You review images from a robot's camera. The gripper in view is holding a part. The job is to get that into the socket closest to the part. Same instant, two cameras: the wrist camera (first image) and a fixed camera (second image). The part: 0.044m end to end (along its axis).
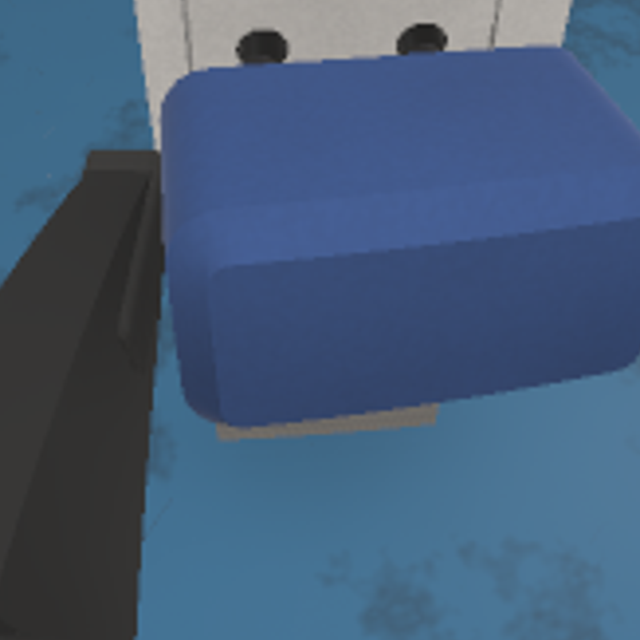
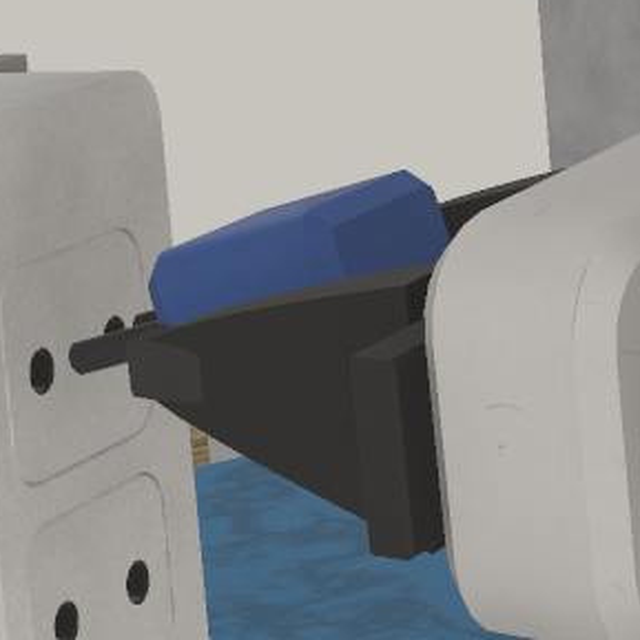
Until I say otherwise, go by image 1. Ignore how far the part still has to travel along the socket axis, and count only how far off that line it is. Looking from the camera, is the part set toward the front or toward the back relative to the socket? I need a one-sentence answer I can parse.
It is set toward the front.
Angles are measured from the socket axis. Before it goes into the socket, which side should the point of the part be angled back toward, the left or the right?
It should be angled back toward the right.
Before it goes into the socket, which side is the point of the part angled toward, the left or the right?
It's angled toward the left.
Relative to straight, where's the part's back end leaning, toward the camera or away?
It's leaning toward the camera.
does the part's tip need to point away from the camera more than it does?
no
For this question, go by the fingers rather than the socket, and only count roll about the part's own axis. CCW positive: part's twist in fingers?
-2°
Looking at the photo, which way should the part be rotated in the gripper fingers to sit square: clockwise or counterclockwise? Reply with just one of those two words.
counterclockwise
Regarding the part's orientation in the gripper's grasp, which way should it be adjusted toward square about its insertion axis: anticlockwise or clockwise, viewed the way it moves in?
Anticlockwise
